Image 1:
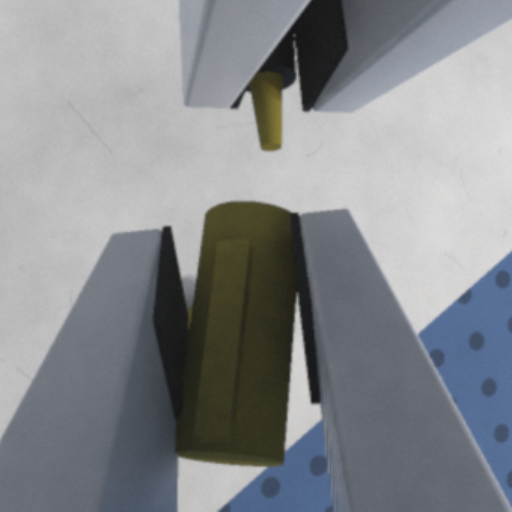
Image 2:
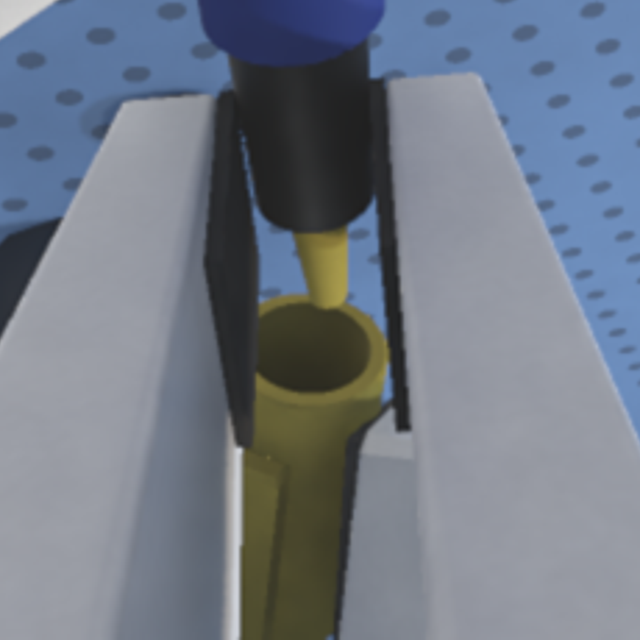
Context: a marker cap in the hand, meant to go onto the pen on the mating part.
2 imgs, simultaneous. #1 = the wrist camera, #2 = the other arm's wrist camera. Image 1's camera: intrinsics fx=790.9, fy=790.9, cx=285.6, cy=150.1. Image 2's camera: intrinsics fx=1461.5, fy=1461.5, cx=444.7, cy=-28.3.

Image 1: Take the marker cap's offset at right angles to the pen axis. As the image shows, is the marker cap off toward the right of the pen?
No

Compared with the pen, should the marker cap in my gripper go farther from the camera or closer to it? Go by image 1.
It should go closer to the camera.

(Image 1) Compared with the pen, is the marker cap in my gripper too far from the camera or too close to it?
It's too far from the camera.

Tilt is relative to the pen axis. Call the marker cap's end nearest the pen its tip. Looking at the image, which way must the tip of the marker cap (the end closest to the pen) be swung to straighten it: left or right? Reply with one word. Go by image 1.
left

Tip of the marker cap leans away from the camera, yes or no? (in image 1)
Yes

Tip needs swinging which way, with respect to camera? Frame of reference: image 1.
Toward the camera.

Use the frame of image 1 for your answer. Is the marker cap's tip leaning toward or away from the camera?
It's leaning away from the camera.
